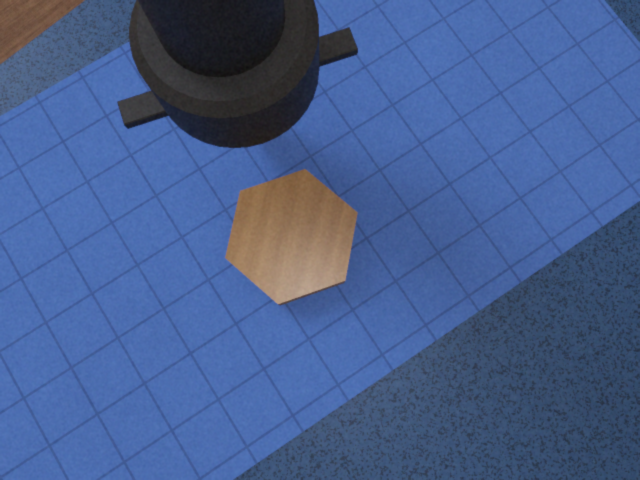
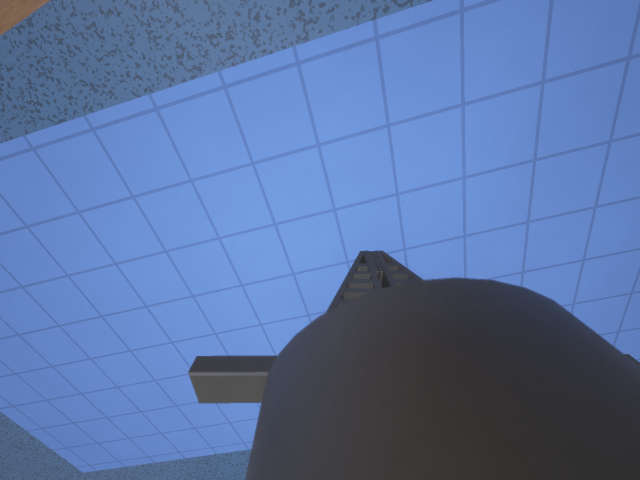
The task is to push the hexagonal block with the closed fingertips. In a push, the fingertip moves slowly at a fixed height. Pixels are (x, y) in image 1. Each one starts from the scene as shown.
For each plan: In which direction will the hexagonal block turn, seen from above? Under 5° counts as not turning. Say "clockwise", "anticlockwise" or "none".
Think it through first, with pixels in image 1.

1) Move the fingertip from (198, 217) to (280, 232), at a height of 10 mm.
Center of mass: (292, 237)
Looking along the push, its line passes 1 mm left of the center of mass.
That leaves almost no lever to turn it.
Answer: none

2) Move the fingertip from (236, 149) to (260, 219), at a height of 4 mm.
Center of mass: (292, 237)
Looking along the push, its line passes 15 mm right of the center of mass.
Pushing on the right turns it counterclockwise.
Answer: anticlockwise

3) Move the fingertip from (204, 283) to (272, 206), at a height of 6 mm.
Center of mass: (292, 237)
Looking along the push, its line passes 21 mm left of the center of mass.
Pushing on the left turns it clockwise.
Answer: clockwise

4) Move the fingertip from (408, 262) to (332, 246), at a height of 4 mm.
Center of mass: (292, 237)
The line of the push goes through the center of mass.
That leaves almost no lever to turn it.
Answer: none

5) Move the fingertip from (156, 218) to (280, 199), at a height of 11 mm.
Center of mass: (292, 237)
Looking along the push, its line passes 23 mm left of the center of mass.
Pushing on the left turns it clockwise.
Answer: clockwise

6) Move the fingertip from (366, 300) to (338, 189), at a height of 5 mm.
Center of mass: (292, 237)
Looking along the push, its line passes 33 mm right of the center of mass.
Pushing on the right turns it counterclockwise.
Answer: anticlockwise
